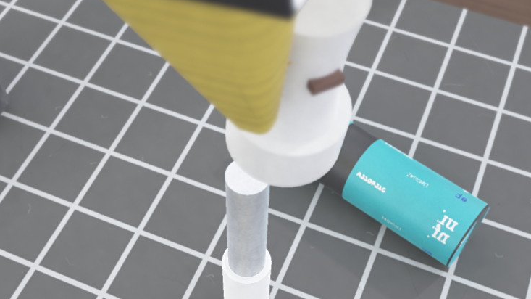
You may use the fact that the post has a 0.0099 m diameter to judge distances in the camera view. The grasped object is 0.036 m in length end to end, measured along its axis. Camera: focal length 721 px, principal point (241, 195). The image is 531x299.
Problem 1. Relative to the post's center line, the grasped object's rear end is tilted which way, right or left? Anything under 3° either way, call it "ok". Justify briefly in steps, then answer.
Leading end at (283, 137)
30 mm back along its center line: (306, 21)
If it were straight, that would be at (293, 10)
The difference has a component of 14.0 px right
At about 6.97 px/mm, that's 14.0 / 6.97 = 2.0 mm
Its rear end leans asin(2.0 / 30) = 4° that way, so its leading end points left
=> right

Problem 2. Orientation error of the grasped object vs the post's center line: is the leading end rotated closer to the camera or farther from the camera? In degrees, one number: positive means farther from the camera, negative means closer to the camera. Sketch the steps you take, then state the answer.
If it were straight, the grasped object would be seen about 38° from end-on
It's seen about 34° from end-on
Its rear end leans 38 - 34 = 4° closer to the camera, so its leading end points farther from the camera
=> 4

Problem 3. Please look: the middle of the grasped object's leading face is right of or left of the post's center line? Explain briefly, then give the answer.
Leading end at (283, 137), post at (247, 175)
Gap along the axis ≈ 27.9 mm
Pushed straight on, it lands at (276, 217)
Its miss has a component of 31.0 px right
Scale that way ≈ 4.63 px/mm
Offset = 31.0 / 4.63 = 6.7 mm
=> right

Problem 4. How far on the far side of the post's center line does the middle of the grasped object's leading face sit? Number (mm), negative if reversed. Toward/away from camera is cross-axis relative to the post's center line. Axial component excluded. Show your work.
Leading end at (283, 137), post at (247, 175)
Gap along the axis ≈ 27.9 mm
Pushed straight on, it lands at (276, 217)
Its miss has a component of 40.9 px closer to the camera
Scale that way ≈ 3.9 px/mm
Offset = 40.9 / 3.9 = 10.5 mm
=> -10.5

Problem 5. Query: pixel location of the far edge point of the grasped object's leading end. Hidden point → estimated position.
(284, 91)

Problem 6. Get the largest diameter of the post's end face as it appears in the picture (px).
45

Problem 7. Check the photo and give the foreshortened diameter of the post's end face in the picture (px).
37

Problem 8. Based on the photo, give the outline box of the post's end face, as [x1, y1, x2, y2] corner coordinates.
[225, 157, 270, 194]

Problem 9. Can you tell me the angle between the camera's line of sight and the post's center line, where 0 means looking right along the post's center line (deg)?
34

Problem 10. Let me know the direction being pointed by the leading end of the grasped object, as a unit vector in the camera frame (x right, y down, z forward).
[-0.06, 0.48, 0.87]

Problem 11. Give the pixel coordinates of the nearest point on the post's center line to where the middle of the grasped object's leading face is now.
(248, 91)
